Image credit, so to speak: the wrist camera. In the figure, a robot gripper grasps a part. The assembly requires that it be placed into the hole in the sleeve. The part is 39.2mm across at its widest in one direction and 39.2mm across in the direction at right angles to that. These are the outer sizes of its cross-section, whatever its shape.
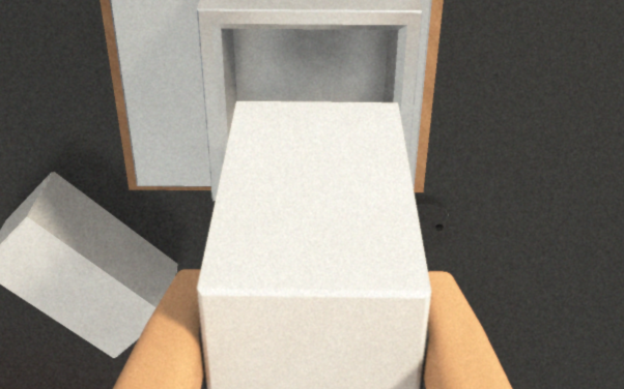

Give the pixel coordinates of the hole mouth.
(309, 114)

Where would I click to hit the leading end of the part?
(316, 170)

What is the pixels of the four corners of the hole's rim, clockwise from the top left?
(220, 31), (399, 32), (387, 187), (230, 185)

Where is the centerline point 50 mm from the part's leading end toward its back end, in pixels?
(314, 290)

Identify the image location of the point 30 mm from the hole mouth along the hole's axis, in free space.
(307, 168)

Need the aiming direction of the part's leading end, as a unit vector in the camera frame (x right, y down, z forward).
[0.01, -0.60, 0.80]

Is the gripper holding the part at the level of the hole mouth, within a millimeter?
no

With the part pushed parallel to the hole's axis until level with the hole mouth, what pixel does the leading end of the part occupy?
(316, 137)

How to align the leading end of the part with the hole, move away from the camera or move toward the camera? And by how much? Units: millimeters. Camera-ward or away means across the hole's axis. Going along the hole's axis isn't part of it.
toward, 7 mm

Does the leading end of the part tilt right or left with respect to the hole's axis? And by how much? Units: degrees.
right, 0.2 degrees

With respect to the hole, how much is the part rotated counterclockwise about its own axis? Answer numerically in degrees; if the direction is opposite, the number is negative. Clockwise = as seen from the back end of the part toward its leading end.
0.0

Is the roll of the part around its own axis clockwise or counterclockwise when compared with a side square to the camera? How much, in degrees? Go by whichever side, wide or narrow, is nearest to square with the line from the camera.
counterclockwise, 0.3 degrees

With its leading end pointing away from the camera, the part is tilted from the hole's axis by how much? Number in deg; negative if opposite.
-0.1

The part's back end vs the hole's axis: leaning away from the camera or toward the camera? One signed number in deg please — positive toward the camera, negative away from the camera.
-0.1

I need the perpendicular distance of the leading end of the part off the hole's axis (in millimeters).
7 mm
